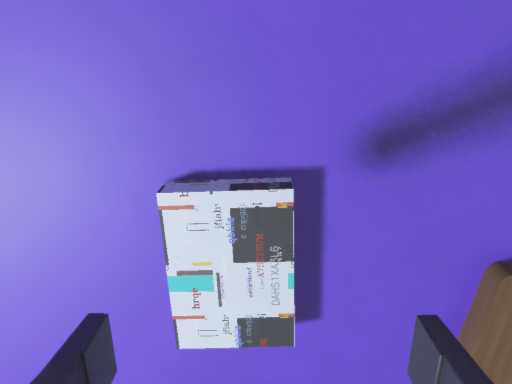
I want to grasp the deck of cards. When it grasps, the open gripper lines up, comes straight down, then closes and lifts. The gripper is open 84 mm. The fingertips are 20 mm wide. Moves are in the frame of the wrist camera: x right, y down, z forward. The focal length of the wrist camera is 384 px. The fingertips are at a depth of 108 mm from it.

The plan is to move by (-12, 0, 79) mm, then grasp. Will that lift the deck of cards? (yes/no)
no
